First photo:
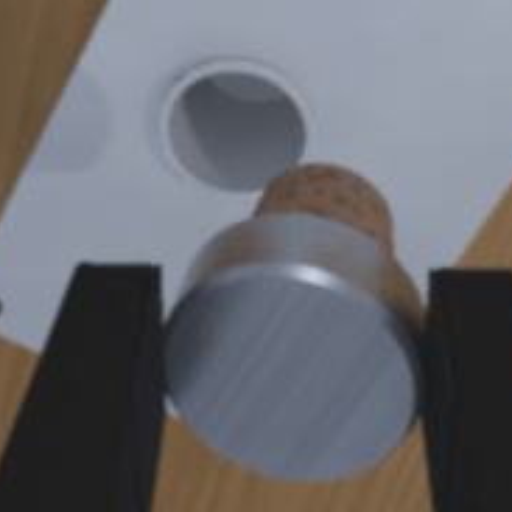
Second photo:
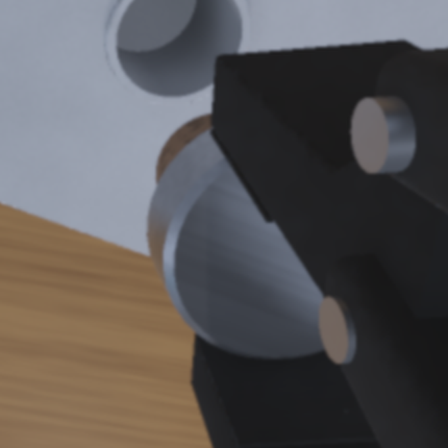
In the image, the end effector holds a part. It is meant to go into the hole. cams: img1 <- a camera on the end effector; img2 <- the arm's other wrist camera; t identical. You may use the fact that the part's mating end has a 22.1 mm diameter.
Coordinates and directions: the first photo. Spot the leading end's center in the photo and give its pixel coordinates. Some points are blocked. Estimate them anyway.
(324, 223)
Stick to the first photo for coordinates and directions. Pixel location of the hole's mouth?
(236, 133)
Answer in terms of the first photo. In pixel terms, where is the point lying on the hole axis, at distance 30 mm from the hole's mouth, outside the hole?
(208, 252)
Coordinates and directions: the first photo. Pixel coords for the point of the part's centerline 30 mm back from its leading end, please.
(287, 378)
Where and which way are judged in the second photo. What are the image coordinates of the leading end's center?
(215, 169)
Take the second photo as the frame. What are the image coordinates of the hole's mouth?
(178, 38)
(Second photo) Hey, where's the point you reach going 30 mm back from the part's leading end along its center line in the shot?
(291, 253)
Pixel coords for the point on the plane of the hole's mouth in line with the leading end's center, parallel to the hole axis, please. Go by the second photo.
(179, 117)
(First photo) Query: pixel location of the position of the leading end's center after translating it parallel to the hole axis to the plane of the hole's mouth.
(331, 135)
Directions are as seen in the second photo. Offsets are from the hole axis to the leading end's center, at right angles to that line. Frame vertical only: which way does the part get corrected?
Toward the top
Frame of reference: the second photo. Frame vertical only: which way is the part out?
Toward the bottom
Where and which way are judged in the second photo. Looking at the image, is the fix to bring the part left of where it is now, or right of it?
The fix is to bring it left.
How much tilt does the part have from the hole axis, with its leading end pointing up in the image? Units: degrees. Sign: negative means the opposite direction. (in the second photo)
-5
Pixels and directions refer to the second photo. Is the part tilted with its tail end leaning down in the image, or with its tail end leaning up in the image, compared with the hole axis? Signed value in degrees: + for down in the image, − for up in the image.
-5
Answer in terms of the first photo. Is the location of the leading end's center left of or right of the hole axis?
Right
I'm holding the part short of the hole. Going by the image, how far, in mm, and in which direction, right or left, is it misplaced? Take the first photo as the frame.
15.0 mm, right
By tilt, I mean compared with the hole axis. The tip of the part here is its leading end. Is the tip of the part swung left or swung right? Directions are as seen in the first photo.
It's swung right.
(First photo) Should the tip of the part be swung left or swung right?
It should be swung left.
